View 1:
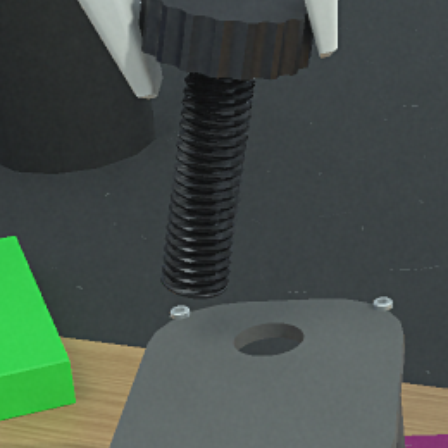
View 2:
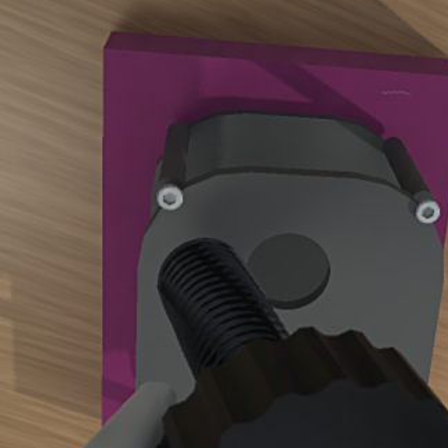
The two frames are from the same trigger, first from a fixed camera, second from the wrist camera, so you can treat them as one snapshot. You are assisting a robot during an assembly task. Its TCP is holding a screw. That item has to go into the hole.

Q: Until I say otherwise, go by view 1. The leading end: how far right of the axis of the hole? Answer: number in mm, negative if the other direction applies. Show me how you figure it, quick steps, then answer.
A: Leading end at (194, 284), hole at (268, 339)
Gap along the axis ≈ 12.7 mm
Pushed straight in, it lands at (200, 334)
Its miss has a component of 67.5 px left
Scale that way ≈ 4.35 px/mm
Offset = 67.5 / 4.35 = 15.5 mm
Answer: -15.5
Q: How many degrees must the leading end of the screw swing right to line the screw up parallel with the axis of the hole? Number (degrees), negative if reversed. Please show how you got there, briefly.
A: Leading end at (194, 284)
50 mm back along its center line: (219, 81)
If it were straight, that would be at (169, 79)
The difference has a component of 50.1 px right
At about 4.53 px/mm, that's 50.1 / 4.53 = 11.1 mm
Its tail end leans asin(11.1 / 50) = 13° that way, so its leading end points left
Answer: 13
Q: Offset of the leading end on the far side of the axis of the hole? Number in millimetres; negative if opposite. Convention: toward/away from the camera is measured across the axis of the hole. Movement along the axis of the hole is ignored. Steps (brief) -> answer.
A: View 1: leading end at (194, 284), hole at (268, 339)
View 2: leading end at (201, 277), hole at (288, 272)
Let g be the gap along the axis, d the offset away from view 1's camera, and s the offset to the right in view 1
s ≈ -15.5 mm
In view 1 it looks 14.3 mm out along the axis: 0.89 g + 0.45 d + 0.01 s = 14.3
In view 2 it looks -1.4 mm out along the axis: 0.42 g - 0.91 d + 0.03 s = -1.4
Solving: g = 12.7 mm, d = 6.9 mm
Answer: 6.9
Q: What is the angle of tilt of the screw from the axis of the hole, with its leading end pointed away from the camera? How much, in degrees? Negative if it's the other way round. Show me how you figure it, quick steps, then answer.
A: If it were straight, the screw would be seen about 65° from end-on
It's seen about 64° from end-on
Its tail end leans 65 - 64 = 1° closer to the camera, so its leading end points farther from the camera
Answer: 1
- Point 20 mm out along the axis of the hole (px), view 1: (260, 259)
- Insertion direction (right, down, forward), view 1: [0.09, 0.95, 0.31]
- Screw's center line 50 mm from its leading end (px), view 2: (280, 430)
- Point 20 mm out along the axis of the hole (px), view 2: (295, 319)
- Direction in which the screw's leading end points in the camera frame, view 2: [-0.36, -0.39, 0.85]
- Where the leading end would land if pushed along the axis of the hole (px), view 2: (202, 249)
